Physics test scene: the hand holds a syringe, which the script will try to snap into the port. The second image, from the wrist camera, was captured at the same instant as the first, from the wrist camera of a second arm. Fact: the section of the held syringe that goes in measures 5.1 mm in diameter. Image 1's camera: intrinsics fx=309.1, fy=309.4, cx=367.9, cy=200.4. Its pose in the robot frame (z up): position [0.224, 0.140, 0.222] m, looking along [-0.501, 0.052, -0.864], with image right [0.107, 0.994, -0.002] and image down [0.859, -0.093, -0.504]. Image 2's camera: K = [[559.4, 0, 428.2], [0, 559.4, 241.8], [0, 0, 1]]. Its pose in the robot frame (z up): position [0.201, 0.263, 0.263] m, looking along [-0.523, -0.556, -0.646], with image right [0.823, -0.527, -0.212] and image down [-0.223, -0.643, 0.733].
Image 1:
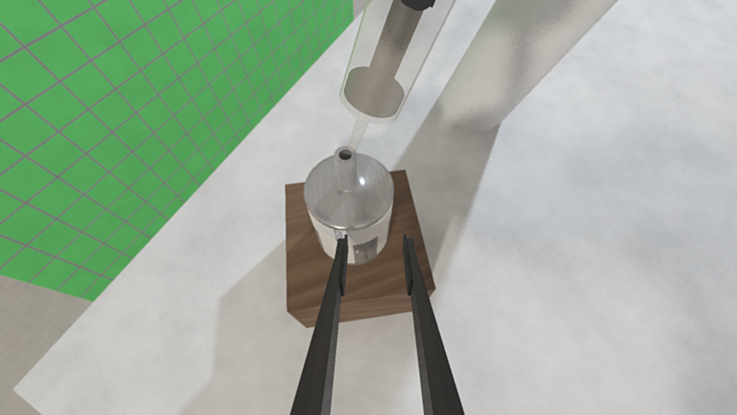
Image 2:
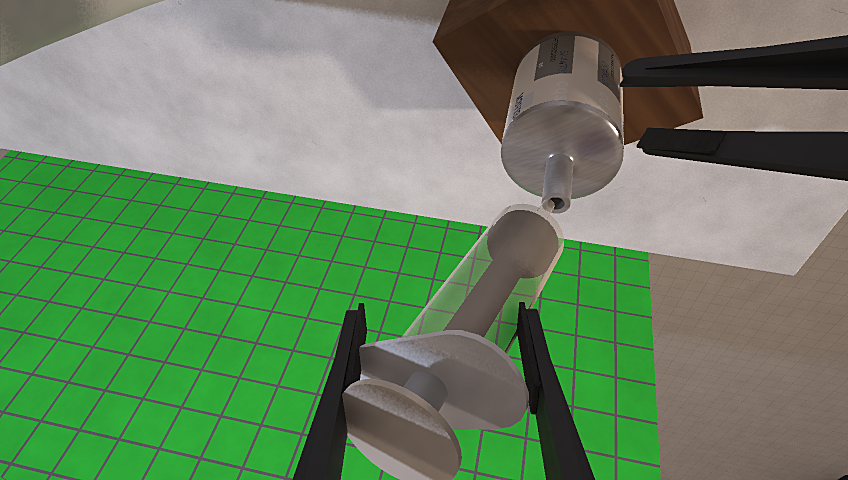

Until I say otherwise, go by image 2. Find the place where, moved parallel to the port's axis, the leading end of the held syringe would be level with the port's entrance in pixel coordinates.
[549, 197]
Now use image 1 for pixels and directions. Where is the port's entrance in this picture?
[345, 154]
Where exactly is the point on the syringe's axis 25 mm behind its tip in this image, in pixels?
[371, 99]
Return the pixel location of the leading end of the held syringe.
[352, 147]
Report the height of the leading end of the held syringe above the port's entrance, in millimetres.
3.2
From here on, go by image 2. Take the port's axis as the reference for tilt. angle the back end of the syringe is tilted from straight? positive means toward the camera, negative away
+15°
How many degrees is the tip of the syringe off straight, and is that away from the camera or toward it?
15°, away from the camera
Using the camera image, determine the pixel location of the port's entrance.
[555, 203]
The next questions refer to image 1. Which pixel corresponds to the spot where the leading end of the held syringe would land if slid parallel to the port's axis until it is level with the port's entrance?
[352, 152]
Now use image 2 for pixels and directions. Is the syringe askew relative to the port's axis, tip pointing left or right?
right
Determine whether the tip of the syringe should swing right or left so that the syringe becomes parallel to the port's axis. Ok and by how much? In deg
14° left
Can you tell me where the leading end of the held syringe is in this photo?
[548, 204]
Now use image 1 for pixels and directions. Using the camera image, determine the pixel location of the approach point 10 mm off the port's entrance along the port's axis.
[343, 139]
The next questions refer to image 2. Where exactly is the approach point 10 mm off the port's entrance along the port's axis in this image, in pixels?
[554, 223]
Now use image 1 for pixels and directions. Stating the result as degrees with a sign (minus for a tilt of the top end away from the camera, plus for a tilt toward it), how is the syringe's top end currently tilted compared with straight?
-6°
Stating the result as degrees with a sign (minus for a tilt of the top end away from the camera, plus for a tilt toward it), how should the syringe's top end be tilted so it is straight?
+6°
